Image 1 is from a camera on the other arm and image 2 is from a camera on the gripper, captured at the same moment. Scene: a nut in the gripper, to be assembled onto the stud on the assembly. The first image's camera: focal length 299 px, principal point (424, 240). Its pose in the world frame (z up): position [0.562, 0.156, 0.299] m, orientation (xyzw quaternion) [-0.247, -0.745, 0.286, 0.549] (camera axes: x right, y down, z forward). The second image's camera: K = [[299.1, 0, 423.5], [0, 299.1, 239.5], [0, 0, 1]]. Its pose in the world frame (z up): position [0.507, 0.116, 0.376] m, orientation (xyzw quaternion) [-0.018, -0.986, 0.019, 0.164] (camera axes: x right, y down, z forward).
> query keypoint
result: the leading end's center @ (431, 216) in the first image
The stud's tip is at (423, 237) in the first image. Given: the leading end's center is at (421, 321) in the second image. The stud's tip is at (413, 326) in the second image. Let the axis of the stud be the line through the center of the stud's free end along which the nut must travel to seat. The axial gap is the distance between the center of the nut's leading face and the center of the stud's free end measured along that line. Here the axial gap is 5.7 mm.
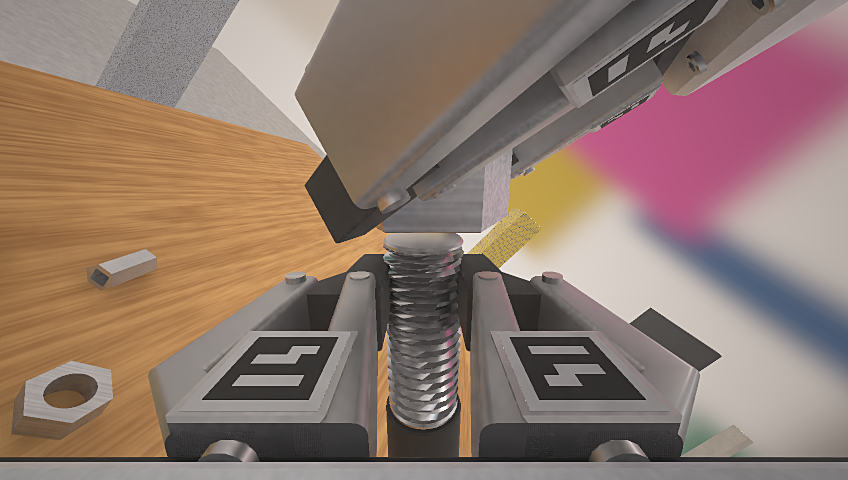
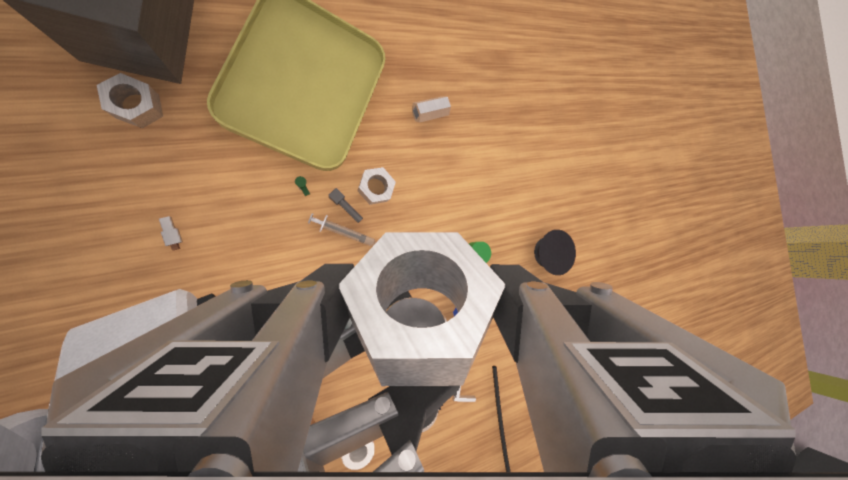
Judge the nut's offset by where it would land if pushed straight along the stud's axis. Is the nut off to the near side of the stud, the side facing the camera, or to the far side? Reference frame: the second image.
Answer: near

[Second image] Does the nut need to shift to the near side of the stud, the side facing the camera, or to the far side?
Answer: far
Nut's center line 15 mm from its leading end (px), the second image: (422, 295)
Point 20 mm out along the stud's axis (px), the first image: (423, 166)
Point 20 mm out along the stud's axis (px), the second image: (411, 294)
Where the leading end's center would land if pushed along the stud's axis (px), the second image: (421, 329)
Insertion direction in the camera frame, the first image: [0.00, 0.96, 0.28]
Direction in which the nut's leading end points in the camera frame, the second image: [-0.01, 0.67, 0.74]
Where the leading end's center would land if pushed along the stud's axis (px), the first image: (430, 235)

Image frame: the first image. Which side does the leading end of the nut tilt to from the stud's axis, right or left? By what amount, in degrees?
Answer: 0°
